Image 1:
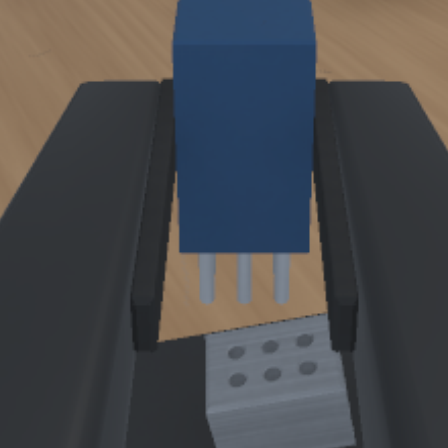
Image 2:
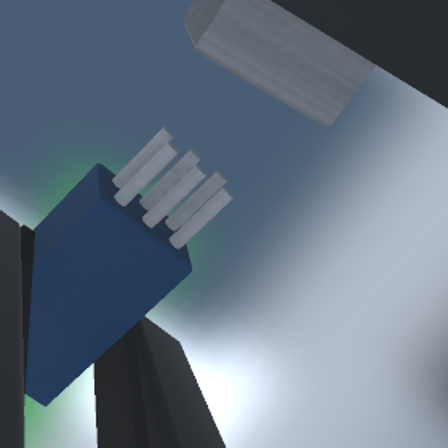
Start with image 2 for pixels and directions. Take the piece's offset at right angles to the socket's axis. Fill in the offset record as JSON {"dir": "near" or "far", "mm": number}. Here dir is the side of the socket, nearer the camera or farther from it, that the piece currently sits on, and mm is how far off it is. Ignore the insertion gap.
{"dir": "far", "mm": 0.8}
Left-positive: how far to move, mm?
0.6 mm
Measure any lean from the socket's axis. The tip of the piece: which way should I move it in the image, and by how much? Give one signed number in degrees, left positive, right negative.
11°
